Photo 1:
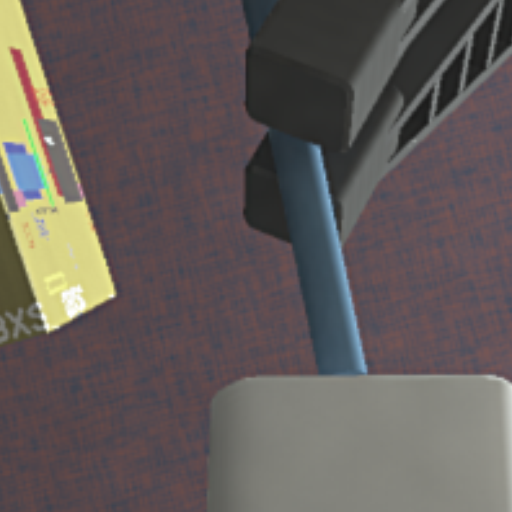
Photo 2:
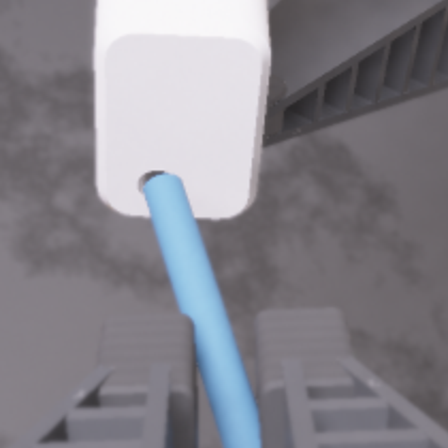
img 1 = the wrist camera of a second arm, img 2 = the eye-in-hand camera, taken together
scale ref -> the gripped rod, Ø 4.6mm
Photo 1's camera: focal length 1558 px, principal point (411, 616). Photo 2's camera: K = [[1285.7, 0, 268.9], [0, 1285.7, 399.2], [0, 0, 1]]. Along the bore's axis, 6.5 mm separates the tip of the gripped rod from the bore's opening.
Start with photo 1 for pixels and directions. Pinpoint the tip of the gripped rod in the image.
(343, 380)

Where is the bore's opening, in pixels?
(283, 442)

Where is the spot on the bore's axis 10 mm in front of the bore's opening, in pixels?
(284, 352)

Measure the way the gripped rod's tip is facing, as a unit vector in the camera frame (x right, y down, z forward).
[0.20, 0.97, -0.17]

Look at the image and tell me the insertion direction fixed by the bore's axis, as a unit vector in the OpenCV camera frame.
[0.02, 0.90, -0.43]

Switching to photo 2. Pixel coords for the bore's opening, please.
(157, 185)

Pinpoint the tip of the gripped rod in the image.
(162, 186)

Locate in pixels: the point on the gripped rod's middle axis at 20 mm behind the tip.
(211, 338)

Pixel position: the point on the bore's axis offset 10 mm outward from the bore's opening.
(157, 245)

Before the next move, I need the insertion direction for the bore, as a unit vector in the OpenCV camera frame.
[-0.05, -0.78, 0.62]

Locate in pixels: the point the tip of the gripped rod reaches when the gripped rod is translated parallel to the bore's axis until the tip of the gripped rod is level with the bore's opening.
(163, 148)

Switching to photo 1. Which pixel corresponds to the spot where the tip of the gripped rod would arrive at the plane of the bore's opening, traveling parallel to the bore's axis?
(344, 438)

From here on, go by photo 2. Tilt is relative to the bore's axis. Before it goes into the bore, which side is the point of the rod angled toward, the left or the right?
It's angled toward the left.

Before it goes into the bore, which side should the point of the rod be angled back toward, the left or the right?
It should be angled back toward the right.

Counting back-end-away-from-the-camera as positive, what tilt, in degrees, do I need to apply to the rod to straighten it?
-11 degrees

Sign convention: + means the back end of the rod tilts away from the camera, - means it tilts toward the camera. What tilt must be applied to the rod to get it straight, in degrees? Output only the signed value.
-11

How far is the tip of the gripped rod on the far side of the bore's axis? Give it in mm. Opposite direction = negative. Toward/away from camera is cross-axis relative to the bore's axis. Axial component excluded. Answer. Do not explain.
-5.7

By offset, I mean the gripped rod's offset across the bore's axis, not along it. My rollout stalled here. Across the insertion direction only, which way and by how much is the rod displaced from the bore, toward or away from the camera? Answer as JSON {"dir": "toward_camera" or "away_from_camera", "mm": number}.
{"dir": "toward_camera", "mm": 5.7}

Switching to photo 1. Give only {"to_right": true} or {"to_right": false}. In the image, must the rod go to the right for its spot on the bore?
{"to_right": false}

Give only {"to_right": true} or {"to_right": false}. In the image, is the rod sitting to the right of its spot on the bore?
{"to_right": true}
